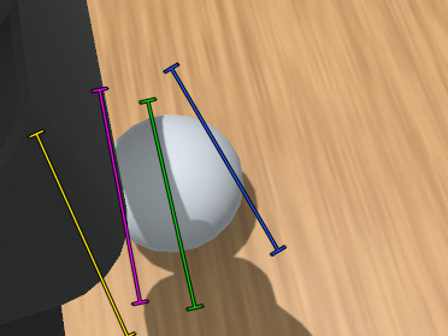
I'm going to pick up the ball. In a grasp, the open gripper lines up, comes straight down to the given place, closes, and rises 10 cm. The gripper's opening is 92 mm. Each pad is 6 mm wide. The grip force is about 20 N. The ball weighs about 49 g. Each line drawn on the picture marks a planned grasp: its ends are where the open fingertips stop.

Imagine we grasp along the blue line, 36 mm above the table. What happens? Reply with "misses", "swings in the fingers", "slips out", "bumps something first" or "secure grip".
slips out
